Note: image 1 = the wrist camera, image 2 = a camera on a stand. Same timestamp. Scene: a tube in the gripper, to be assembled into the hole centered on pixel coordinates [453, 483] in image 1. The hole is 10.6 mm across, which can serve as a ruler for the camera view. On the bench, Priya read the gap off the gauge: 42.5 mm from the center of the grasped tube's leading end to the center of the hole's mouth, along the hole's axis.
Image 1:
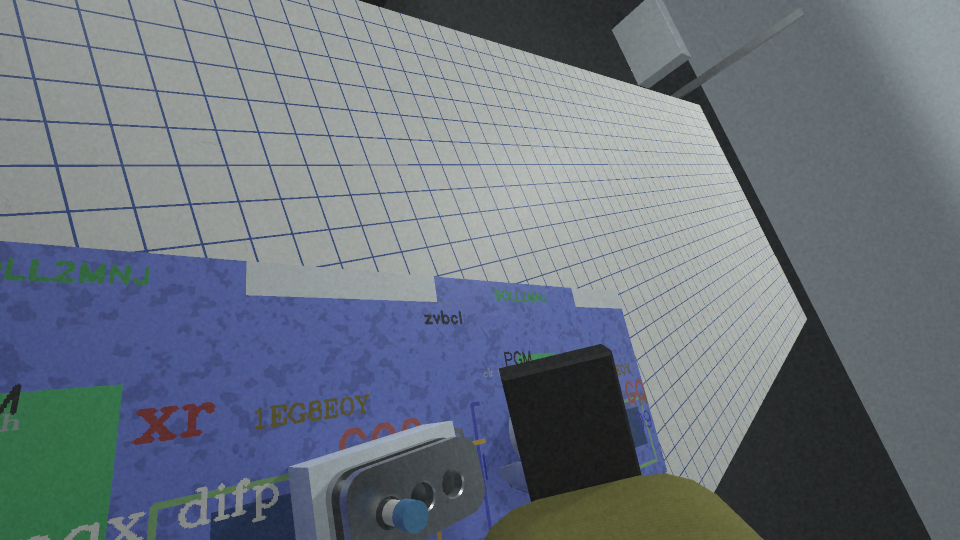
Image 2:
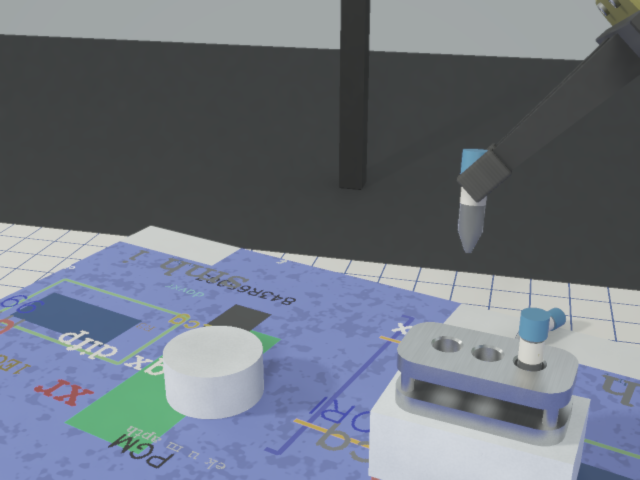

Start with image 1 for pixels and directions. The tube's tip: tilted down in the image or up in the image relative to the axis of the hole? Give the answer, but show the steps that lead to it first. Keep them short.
Tip at (500, 470)
10 mm back along its center line: (521, 476)
If it were straight, that would be at (520, 470)
The difference has a component of 5.8 px down in the image
At about 3.31 px/mm, that's 5.8 / 3.31 = 1.8 mm
Its back end leans asin(1.8 / 10) = 10° that way, so its tip points up in the image
So: Up
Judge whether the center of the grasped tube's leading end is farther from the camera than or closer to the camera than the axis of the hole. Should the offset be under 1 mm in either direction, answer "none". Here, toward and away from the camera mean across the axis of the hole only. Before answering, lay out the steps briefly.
Image 1: tip at (500, 470), hole at (453, 483)
Image 2: tip at (467, 252), hole at (447, 344)
Let g be the gap along the axis, d the offset away from image 1's camera, and s the offset downward in image 1
s ≈ -5.2 mm
In image 1 it looks 16.6 mm out along the axis: 0.57 g + 0.82 d + 0.02 s = 16.6
In image 2 it looks 31.9 mm out along the axis: 0.86 g + 0.28 d + 0.42 s = 31.9
Solving: g = 42.7 mm, d = -9.3 mm
So: Closer
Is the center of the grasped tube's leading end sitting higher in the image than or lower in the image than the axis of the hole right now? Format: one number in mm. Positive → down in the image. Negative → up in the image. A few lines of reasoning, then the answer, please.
Tip at (500, 470), hole at (453, 483)
Gap along the axis ≈ 42.5 mm
Pushed straight in, it lands at (436, 469)
Its miss has a component of 13.4 px up in the image
Scale that way ≈ 2.59 px/mm
Offset = 13.4 / 2.59 = 5.2 mm
So: -5.2
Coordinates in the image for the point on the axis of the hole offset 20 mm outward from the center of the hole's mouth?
(481, 485)
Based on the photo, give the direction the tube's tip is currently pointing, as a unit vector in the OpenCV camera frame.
[-0.66, 0.15, 0.74]
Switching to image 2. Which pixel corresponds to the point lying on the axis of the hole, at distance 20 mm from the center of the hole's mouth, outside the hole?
(450, 296)
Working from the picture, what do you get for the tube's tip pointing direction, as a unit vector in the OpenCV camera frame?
[-0.06, 0.97, 0.22]
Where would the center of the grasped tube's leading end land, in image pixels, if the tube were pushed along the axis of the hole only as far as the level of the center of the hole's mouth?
(459, 358)
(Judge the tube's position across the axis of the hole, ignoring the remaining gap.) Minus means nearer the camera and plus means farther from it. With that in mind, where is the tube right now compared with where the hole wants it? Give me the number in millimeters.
-9.5 mm
